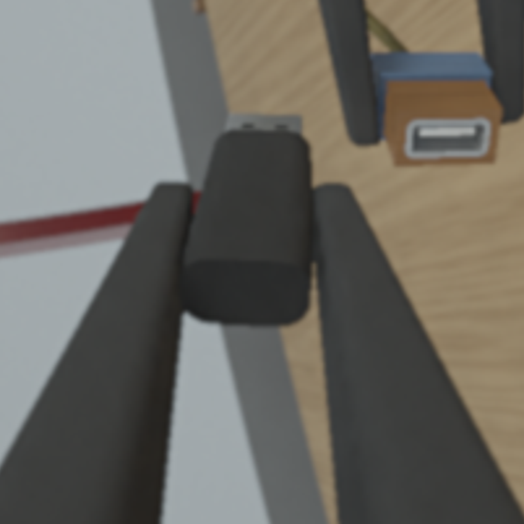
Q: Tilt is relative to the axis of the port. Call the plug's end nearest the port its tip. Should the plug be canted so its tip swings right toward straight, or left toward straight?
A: Left

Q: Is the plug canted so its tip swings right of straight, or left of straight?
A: Right

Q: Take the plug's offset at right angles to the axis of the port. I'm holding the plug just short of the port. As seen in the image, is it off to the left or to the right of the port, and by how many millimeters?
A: To the left, 29.1 mm

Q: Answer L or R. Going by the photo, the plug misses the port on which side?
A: L

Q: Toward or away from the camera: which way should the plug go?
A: Away from the camera

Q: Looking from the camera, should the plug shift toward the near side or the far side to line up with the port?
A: Far side

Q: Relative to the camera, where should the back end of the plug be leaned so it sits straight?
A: Away from the camera

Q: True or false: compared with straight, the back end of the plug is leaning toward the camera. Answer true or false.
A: true

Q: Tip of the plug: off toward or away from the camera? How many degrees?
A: Away, 4.7°
